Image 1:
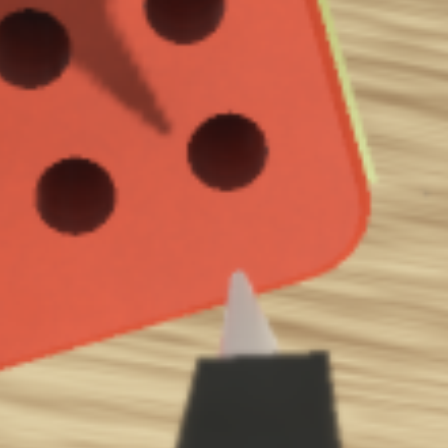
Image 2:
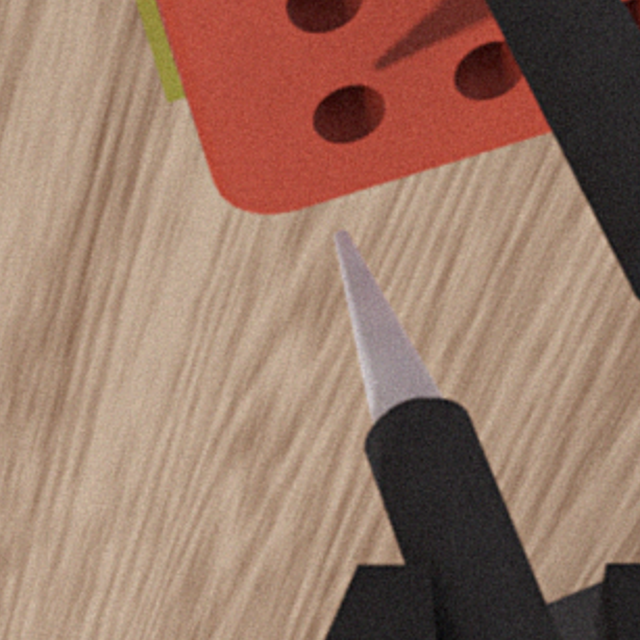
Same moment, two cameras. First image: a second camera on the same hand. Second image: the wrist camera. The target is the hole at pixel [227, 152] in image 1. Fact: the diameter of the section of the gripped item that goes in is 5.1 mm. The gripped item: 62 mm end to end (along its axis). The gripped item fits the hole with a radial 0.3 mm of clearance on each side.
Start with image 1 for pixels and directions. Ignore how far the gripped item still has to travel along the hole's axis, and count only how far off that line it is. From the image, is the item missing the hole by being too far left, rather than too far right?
Yes
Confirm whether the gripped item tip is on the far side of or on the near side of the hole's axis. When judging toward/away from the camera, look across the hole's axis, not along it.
far side
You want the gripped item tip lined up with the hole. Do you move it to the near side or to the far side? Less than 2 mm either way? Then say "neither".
near side
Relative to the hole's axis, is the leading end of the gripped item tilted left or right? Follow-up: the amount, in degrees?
0 degrees
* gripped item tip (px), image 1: (238, 278)
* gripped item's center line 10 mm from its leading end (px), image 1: (247, 347)
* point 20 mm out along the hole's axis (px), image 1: (246, 261)
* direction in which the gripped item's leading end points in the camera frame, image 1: [-0.08, -0.15, 0.99]
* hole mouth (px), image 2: (349, 114)
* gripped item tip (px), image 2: (341, 235)
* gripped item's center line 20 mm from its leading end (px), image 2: (421, 444)
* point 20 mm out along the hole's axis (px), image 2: (424, 299)
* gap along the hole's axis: 13 mm
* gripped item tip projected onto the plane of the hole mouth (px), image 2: (297, 119)
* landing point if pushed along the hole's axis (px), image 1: (227, 206)
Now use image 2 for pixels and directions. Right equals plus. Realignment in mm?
4 mm
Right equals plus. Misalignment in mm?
-4 mm
